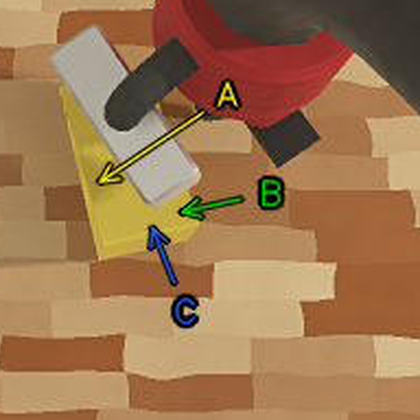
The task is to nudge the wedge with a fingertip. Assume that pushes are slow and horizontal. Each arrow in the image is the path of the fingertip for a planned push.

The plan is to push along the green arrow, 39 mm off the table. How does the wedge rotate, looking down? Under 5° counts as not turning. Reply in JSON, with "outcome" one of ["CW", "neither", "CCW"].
{"outcome": "CW"}
